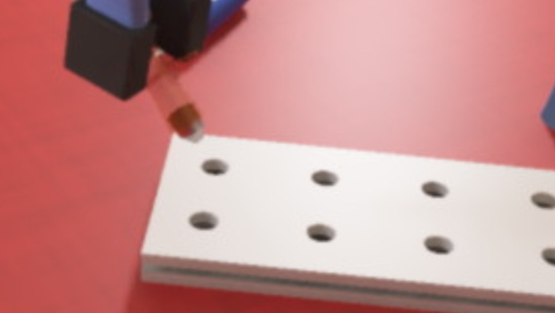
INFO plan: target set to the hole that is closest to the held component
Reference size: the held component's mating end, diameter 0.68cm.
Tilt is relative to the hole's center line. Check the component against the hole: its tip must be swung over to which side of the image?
Left

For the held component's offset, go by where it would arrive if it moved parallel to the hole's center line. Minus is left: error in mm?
-2 mm

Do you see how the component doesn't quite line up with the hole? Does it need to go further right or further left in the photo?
It needs to go further right.

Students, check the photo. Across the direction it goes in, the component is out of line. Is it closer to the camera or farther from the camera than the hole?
Farther

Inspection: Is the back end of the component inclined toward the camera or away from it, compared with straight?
The back end is inclined 9° away from the camera.

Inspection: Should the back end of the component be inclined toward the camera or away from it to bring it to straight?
The back end should be inclined 9° toward the camera.

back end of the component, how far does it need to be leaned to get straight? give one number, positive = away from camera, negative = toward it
-9°
